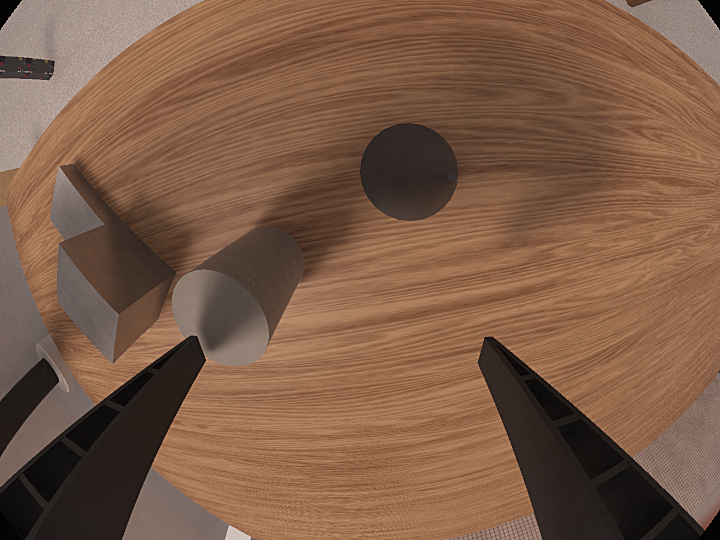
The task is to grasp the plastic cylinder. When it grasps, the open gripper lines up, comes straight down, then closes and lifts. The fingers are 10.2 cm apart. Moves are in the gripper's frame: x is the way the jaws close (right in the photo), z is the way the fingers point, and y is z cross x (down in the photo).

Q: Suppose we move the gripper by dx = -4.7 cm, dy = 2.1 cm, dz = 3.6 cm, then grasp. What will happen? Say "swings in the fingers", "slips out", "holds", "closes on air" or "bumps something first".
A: closes on air

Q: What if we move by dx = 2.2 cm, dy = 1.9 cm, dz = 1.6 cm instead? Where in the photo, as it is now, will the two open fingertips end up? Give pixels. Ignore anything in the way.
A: [275, 365] and [502, 357]

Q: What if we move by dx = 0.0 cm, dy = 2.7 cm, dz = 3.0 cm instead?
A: [244, 356] and [447, 357]

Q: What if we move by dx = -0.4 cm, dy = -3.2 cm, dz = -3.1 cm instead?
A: [105, 315] and [544, 320]

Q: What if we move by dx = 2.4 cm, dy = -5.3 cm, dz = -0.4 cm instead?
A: [223, 200] and [576, 205]
